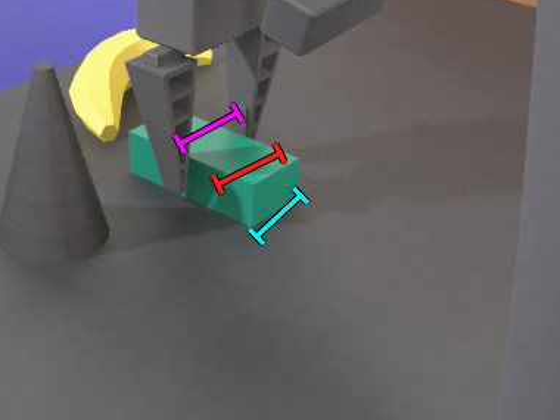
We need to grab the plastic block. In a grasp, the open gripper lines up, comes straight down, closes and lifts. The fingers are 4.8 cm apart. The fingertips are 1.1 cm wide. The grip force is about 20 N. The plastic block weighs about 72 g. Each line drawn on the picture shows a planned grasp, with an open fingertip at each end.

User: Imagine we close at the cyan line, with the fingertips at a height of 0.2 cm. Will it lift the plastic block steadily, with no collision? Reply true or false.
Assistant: false
